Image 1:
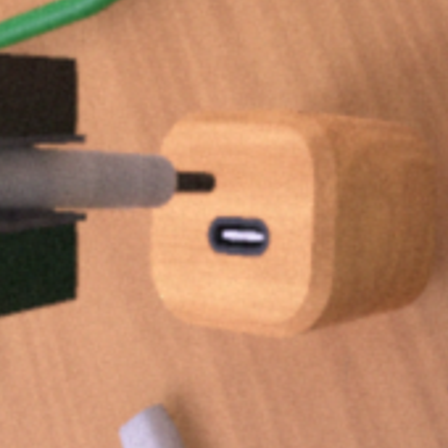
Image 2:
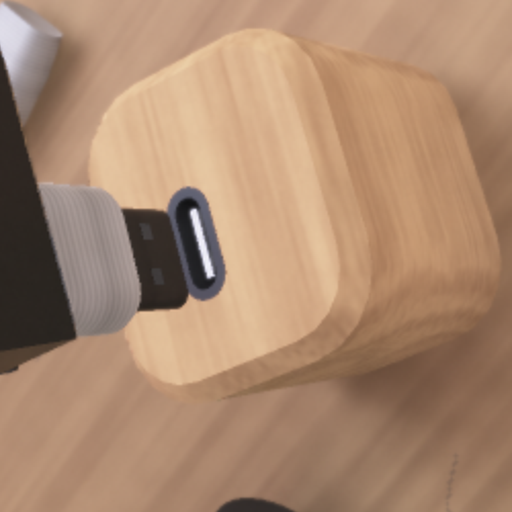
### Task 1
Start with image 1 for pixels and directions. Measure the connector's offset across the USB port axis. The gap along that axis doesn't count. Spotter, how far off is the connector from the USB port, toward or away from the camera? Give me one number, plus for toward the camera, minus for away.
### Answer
+4.3 mm

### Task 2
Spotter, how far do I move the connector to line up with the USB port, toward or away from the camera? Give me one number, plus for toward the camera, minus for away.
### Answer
-4.3 mm

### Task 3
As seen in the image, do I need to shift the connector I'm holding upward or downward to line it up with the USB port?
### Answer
downward

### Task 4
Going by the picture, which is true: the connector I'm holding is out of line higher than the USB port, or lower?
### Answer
higher

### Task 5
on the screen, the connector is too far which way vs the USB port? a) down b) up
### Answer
b
